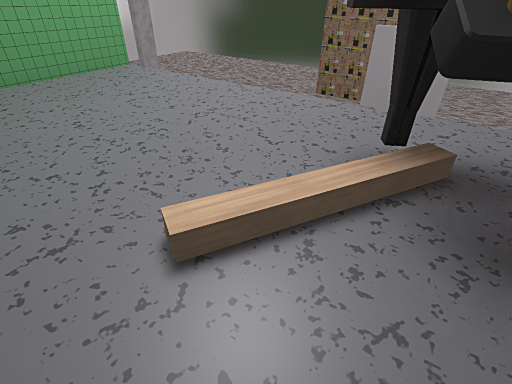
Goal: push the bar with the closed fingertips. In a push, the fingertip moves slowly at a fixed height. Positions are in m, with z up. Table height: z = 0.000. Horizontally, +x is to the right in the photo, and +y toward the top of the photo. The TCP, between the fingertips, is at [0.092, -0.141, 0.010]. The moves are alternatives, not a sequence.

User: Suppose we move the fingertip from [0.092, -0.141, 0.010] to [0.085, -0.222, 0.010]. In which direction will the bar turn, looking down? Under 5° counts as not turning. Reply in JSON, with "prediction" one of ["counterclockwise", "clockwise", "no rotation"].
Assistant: {"prediction": "clockwise"}

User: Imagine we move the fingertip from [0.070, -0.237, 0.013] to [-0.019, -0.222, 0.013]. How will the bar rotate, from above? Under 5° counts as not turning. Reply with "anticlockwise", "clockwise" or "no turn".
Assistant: clockwise

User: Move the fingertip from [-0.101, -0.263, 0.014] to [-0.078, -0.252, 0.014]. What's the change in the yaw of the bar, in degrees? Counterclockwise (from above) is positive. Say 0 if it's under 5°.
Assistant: 0

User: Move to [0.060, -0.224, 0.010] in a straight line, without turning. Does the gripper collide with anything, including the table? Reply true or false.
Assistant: true

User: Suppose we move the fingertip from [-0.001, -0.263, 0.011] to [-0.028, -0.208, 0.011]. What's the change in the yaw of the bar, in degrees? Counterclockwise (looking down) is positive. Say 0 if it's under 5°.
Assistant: -26

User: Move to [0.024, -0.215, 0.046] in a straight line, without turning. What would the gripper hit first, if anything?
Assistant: Nothing

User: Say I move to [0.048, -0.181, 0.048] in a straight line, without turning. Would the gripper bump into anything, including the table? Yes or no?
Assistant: No

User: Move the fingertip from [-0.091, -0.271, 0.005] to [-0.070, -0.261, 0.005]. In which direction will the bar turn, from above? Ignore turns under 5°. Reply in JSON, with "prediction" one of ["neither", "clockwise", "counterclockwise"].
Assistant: {"prediction": "neither"}

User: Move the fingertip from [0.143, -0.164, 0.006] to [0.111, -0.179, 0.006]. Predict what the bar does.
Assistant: It slides along with almost no turn.

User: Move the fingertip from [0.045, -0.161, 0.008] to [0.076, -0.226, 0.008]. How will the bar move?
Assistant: It slides, and turns clockwise by about 25° (seen from above).

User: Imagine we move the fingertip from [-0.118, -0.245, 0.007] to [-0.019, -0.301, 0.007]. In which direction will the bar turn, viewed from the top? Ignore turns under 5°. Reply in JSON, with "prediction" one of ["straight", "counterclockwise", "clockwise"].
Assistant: {"prediction": "counterclockwise"}

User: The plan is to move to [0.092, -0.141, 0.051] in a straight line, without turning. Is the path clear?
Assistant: Yes

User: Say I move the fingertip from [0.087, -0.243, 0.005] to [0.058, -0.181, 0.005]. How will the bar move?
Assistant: It slides, and turns counterclockwise by about 20° (seen from above).

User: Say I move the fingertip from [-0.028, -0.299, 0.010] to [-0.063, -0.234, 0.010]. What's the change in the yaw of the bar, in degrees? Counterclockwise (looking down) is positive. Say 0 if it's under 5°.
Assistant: -18
